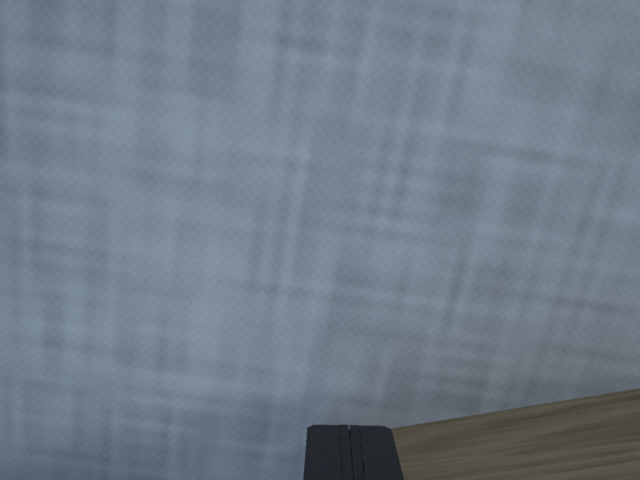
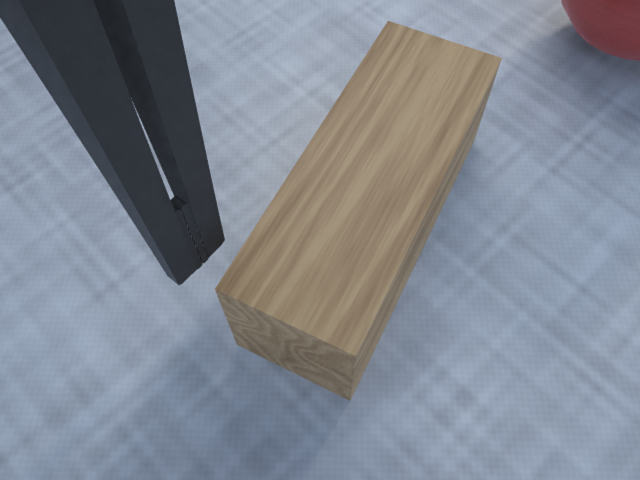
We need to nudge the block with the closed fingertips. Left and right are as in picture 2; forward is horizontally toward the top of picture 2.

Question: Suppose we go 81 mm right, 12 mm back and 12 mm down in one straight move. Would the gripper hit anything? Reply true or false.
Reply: true
